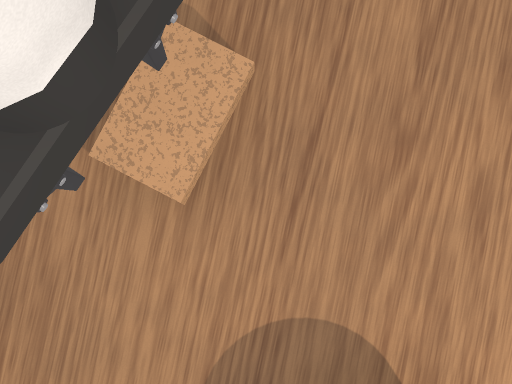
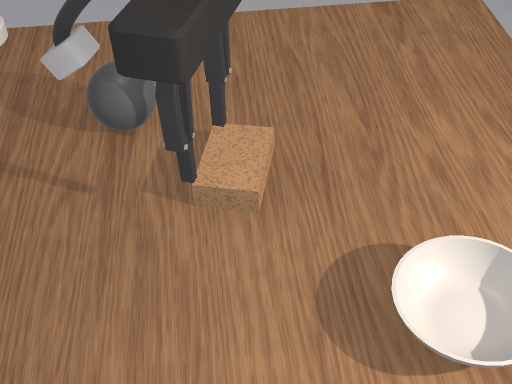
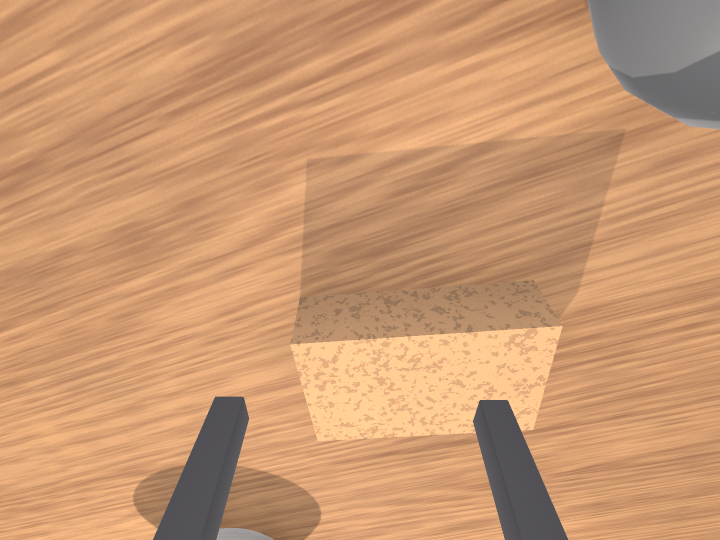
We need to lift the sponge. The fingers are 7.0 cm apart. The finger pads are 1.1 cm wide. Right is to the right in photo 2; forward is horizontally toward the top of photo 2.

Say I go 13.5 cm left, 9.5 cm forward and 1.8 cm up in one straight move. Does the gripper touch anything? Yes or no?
Yes
